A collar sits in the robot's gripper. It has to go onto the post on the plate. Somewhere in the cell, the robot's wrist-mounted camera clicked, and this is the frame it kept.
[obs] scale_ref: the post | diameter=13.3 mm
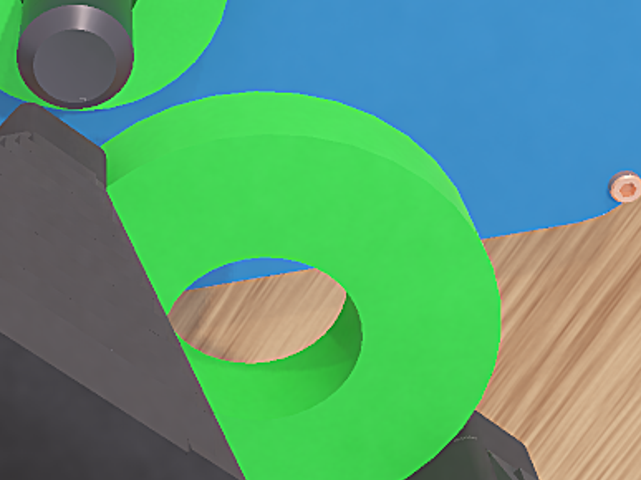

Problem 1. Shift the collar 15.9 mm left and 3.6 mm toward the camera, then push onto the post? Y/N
Yes. It's already straight, so go ahead.
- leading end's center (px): (252, 287)
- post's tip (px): (74, 66)
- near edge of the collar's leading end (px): (246, 90)
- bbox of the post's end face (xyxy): [33, 29, 116, 102]
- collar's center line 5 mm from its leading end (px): (259, 325)
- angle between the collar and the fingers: 0 deg
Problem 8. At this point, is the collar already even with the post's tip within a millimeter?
no
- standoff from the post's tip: 35.2 mm
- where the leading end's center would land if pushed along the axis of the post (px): (218, 86)
